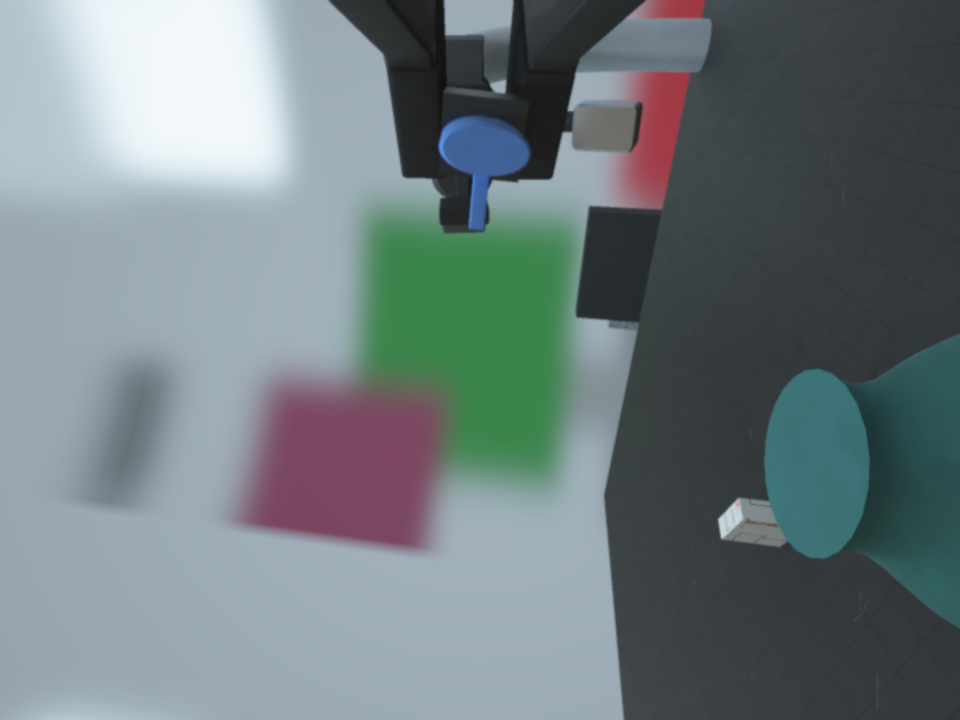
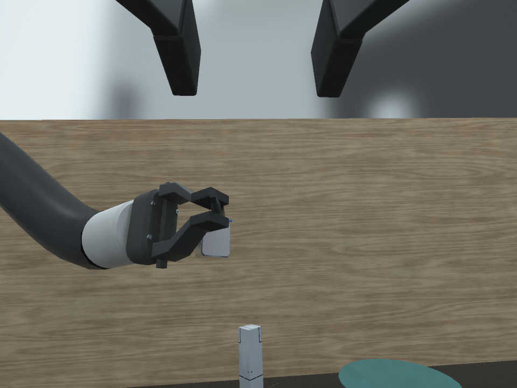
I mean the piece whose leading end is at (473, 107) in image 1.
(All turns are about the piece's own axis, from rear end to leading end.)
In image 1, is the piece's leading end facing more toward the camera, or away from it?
Away

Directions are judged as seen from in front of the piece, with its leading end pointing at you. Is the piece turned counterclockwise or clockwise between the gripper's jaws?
Counterclockwise

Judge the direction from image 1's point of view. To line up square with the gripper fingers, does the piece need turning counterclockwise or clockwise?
Counterclockwise

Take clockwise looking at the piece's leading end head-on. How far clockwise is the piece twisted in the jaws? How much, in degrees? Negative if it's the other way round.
-5
